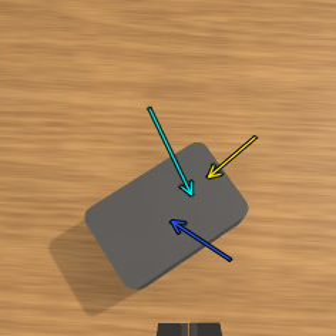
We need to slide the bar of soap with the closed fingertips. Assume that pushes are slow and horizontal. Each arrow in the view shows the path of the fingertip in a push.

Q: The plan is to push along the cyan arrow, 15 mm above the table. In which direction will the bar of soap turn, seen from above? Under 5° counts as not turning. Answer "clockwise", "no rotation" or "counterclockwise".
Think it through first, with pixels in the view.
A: The push goes from (149, 108) to (191, 194).
In the view, it goes mostly down.
The center of mass is at (167, 216).
The push's line passes right of the center of mass.
Pushing down, right of the center of mass, turns it clockwise.
Answer: clockwise
